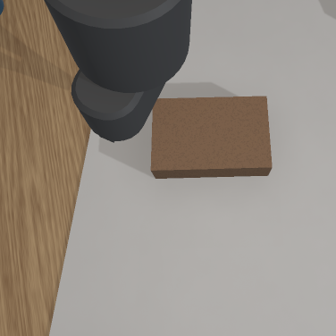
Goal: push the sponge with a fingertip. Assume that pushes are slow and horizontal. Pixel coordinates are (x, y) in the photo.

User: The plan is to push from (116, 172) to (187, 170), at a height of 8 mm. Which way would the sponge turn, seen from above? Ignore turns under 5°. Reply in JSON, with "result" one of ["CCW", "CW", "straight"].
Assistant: {"result": "CCW"}
